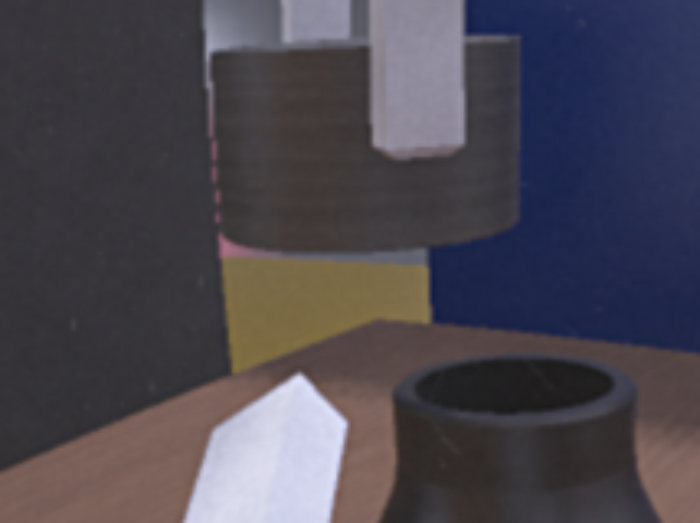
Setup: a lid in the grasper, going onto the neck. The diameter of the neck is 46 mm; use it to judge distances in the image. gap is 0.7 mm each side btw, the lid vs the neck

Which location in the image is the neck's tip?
(514, 383)

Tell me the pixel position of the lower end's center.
(369, 220)

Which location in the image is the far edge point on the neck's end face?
(506, 353)

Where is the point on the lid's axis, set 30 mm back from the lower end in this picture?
(364, 47)

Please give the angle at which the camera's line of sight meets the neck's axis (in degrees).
74°

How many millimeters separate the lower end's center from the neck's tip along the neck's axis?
33.0 mm

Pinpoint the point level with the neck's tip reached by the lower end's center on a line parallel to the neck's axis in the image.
(380, 403)

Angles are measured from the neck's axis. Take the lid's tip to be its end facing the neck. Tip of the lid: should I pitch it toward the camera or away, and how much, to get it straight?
Toward, 3°

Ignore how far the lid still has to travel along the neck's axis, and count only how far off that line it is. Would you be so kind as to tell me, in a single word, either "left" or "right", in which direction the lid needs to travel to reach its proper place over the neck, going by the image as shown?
right

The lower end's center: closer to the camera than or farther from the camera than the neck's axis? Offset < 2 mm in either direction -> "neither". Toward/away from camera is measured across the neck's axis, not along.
closer

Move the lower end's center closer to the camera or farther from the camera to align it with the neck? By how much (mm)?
farther, 8.4 mm
